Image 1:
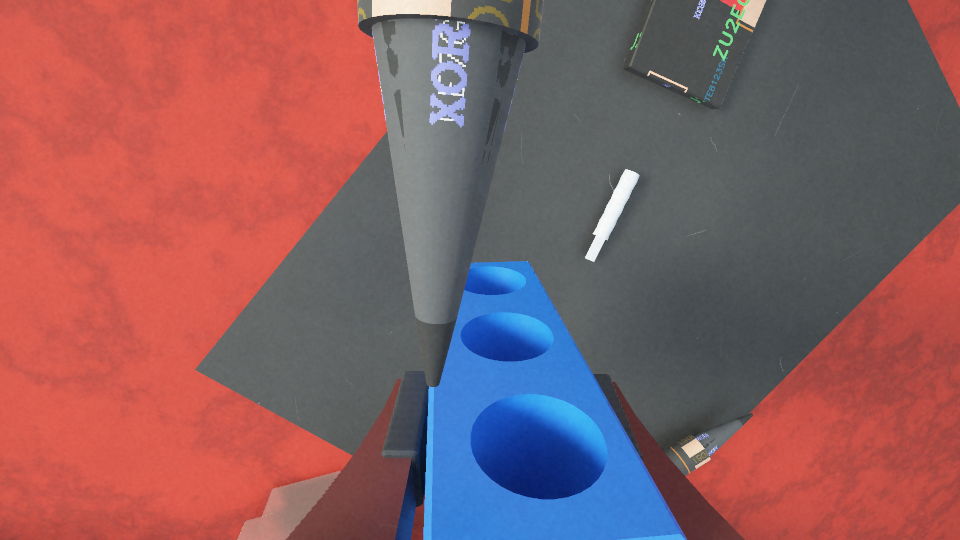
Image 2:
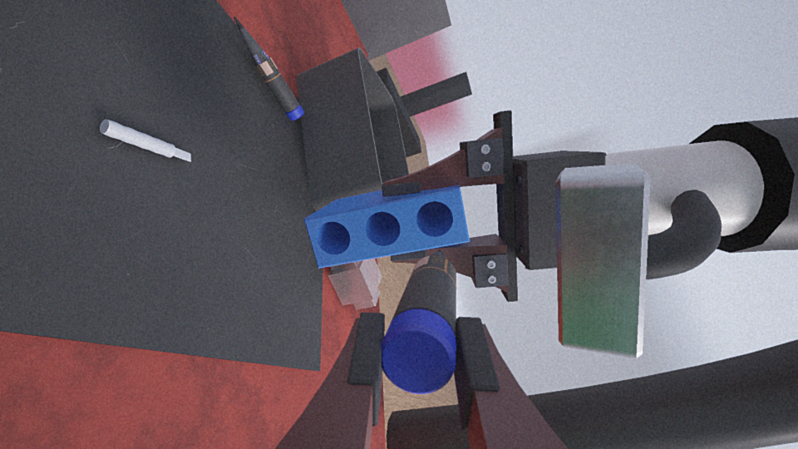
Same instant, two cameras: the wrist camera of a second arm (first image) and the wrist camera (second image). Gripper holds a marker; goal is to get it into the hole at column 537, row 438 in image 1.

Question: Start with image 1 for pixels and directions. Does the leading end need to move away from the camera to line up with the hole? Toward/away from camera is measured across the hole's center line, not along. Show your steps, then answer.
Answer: Image 1: leading end at (432, 383), hole at (537, 438)
Image 2: leading end at (439, 251), hole at (434, 219)
Let g be the gap along the axis, d the offset away from image 1's camera, and s the offset to the right in image 1
s ≈ -13.1 mm
In image 1 it looks 4.4 mm out along the axis: 0.71 g + 0.69 d + 0.11 s = 4.4
In image 2 it looks 2.7 mm across the axis (right is positive): -1.0 d - 0.09 s = 2.7
Solving: g = 9.7 mm, d = -1.5 mm
Answer: yes
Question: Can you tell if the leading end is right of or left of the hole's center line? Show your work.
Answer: Leading end at (432, 383), hole at (537, 438)
Gap along the axis ≈ 9.6 mm
Pushed straight in, it lands at (436, 444)
Its miss has a component of 101.1 px left
Scale that way ≈ 7.75 px/mm
Offset = 101.1 / 7.75 = 13.0 mm
Answer: left
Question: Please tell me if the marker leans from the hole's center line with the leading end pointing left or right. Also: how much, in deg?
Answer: 4° left
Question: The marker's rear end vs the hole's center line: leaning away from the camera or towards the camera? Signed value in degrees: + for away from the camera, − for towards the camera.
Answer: +3
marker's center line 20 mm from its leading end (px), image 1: (441, 217)
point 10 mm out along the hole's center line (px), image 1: (542, 375)
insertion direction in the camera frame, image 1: [0.00, 0.92, 0.38]
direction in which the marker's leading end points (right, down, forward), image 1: [-0.08, 0.94, 0.33]
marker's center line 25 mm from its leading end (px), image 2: (436, 267)
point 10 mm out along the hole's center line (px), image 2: (434, 224)
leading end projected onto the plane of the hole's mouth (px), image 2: (439, 245)
